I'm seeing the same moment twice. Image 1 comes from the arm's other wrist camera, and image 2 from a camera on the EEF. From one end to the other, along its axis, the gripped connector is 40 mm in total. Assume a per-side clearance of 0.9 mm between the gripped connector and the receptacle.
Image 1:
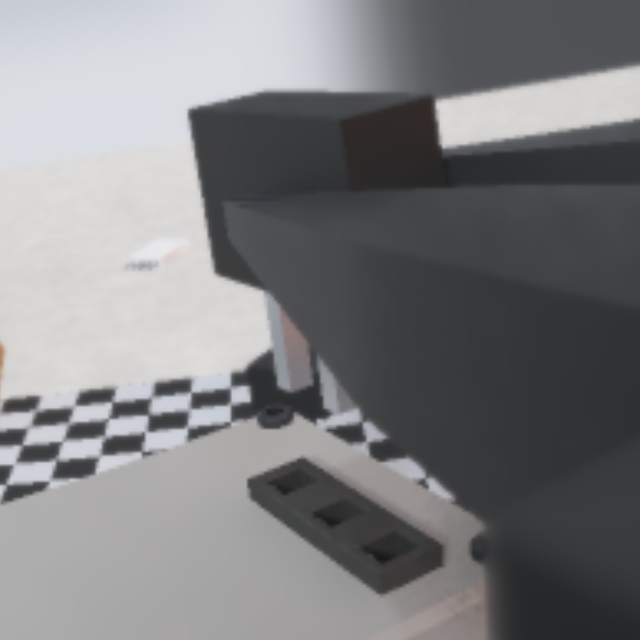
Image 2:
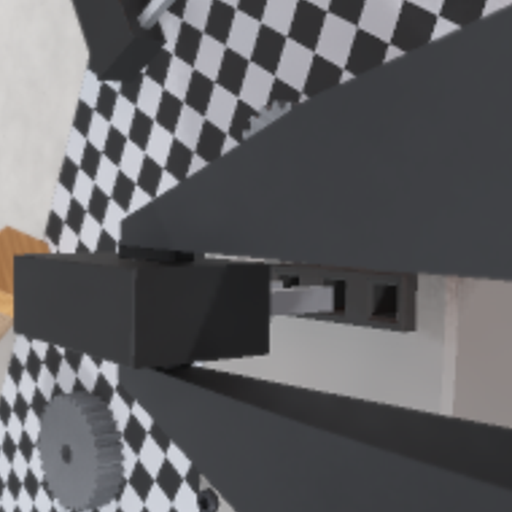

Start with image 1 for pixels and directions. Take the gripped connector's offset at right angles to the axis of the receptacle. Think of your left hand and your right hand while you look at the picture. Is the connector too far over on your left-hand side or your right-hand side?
It's too far over on the right-hand side.

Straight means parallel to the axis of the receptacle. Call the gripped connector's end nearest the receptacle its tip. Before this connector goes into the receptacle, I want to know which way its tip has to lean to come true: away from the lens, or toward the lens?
Away from the lens

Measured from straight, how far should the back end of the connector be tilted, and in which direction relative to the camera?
3°, toward the camera
